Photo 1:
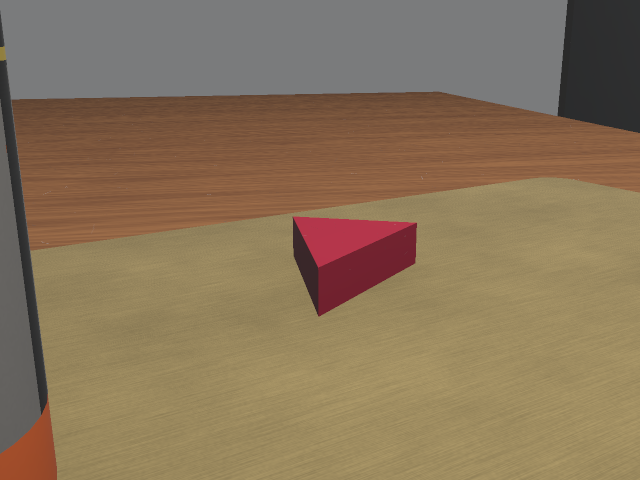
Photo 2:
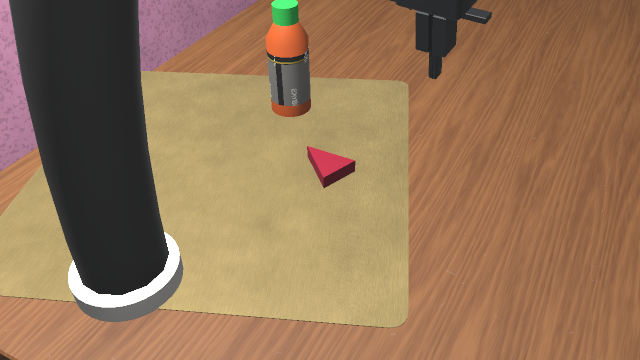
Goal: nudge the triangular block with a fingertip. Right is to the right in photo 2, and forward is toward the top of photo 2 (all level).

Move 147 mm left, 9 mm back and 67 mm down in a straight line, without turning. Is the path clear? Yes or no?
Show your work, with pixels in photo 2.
Path of the gripper's tip: (435, 75) to (287, 140)
Height above the table: 89 mm to 22 mm
Nothing is in the way.
Answer: Yes
